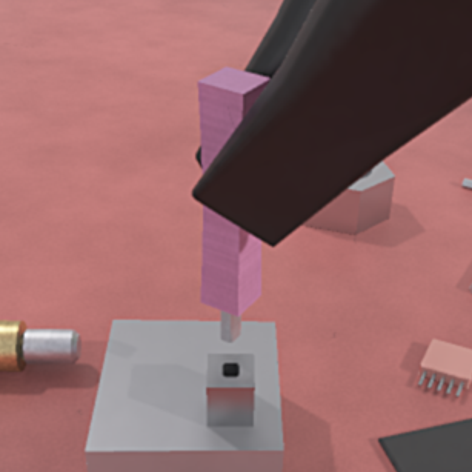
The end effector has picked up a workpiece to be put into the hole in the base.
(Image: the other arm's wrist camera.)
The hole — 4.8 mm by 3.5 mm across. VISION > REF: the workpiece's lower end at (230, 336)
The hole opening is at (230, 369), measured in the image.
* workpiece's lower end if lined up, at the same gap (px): (231, 354)
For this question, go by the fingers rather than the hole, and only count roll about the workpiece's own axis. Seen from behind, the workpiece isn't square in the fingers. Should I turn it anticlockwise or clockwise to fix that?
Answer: anticlockwise
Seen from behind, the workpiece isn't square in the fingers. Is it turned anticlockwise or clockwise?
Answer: clockwise
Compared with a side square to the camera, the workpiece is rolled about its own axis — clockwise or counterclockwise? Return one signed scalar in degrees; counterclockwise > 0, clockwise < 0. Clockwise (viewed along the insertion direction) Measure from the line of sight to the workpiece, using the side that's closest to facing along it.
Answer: -31
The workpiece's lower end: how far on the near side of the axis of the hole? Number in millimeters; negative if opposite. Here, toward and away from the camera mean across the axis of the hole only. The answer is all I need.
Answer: -6
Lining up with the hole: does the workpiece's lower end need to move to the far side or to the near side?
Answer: near side
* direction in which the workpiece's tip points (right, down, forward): [-0.08, 0.80, 0.59]
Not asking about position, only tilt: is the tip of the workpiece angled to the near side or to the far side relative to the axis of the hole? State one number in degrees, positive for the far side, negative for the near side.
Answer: 1
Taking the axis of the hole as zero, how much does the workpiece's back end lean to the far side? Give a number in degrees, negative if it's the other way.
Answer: -1
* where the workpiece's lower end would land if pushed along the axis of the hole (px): (230, 351)
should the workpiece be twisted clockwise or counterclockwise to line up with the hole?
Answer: counterclockwise
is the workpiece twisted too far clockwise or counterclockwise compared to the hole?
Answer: clockwise
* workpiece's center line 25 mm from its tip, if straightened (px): (232, 230)
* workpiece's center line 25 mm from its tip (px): (232, 231)
